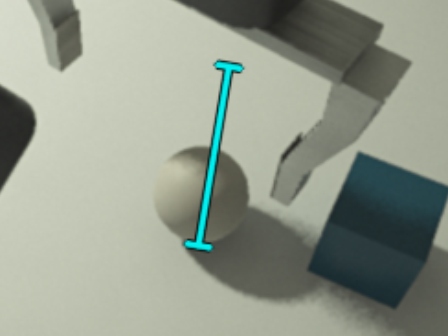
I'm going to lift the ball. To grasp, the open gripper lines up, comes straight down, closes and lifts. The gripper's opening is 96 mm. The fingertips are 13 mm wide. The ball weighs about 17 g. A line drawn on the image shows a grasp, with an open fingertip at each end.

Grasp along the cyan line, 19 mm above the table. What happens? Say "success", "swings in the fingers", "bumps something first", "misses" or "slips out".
success
